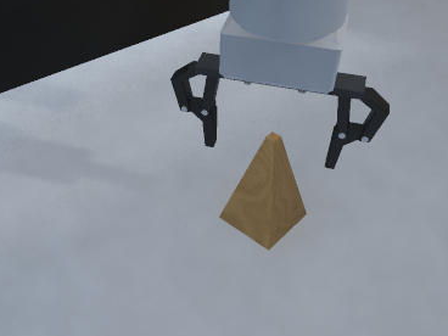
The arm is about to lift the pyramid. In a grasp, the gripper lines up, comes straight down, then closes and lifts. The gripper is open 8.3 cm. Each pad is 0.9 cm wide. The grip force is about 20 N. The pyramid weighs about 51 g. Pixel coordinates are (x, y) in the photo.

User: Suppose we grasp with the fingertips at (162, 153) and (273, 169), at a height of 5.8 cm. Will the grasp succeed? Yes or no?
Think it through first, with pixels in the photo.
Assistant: Way in: a finger hits the pyramid at (277, 139).
Answer: No
